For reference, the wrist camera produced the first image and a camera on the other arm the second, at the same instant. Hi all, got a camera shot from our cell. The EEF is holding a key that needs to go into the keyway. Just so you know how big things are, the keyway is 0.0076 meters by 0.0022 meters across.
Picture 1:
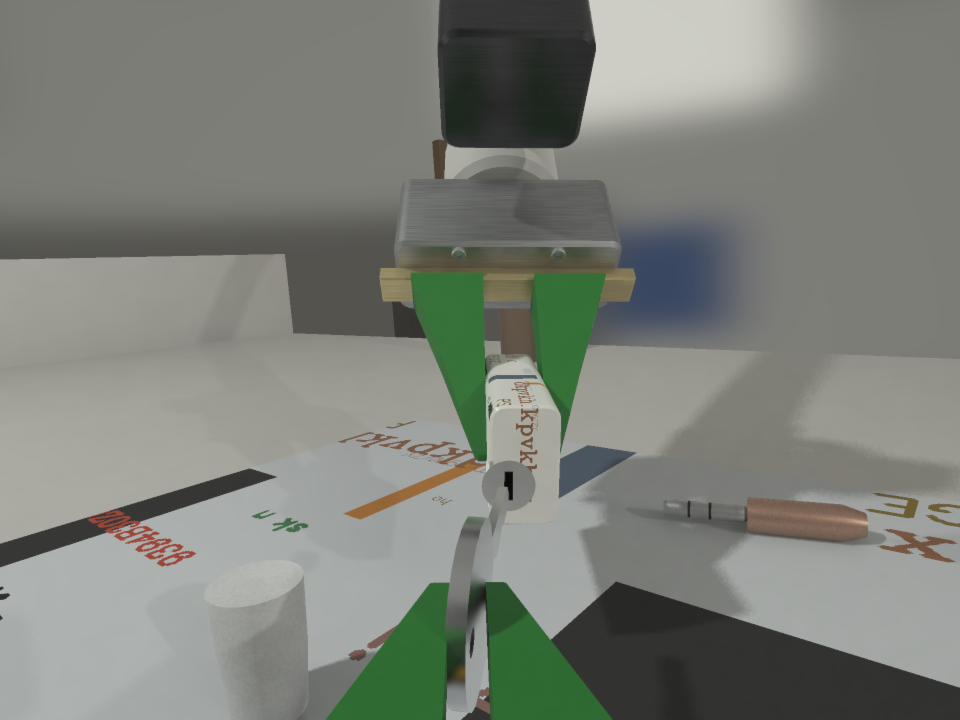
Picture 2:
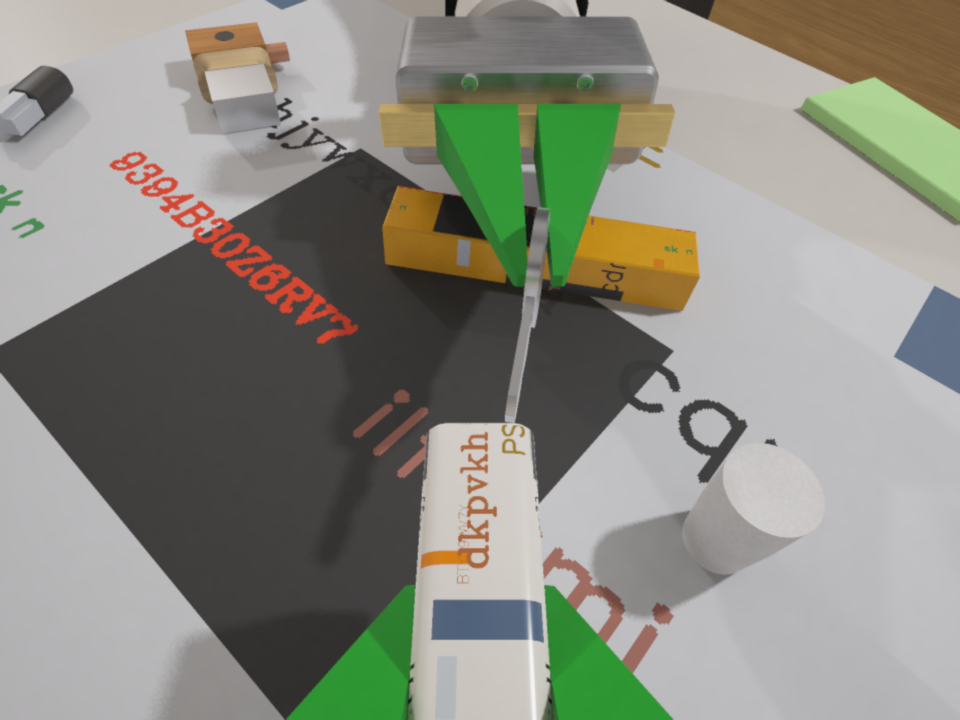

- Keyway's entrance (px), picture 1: (508, 485)
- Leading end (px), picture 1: (504, 496)
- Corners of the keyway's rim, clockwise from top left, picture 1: (504, 471), (513, 471), (512, 500), (504, 500)
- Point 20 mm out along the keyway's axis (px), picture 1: (514, 524)
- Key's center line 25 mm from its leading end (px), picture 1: (488, 551)
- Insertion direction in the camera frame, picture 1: [-0.02, -0.20, 0.98]
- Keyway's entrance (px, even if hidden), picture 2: (501, 484)
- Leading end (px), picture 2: (509, 419)
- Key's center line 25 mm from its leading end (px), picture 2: (526, 324)
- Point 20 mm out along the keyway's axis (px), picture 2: (499, 396)
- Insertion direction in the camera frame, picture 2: [0.00, 0.77, -0.64]
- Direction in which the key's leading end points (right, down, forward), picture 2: [-0.18, 0.77, -0.62]
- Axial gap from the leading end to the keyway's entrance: 12.4 mm
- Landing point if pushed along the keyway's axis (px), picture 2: (512, 476)
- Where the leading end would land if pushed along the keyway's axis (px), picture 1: (501, 475)
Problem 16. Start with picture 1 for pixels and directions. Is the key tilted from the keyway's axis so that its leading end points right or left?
Right
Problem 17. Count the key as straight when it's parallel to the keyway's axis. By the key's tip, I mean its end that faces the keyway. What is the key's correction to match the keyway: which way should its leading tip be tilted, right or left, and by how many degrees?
Left, 9.9 degrees
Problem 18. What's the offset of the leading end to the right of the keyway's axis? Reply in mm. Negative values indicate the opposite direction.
-1.4
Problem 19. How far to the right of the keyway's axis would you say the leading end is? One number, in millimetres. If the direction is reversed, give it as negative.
-1.4
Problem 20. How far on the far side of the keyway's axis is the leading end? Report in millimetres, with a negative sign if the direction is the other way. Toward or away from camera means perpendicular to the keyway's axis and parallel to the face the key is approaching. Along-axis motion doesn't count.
-3.1
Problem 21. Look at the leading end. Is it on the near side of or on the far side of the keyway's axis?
Near side
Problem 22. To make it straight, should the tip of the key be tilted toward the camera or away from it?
The tip should be tilted 2.8° toward the camera.
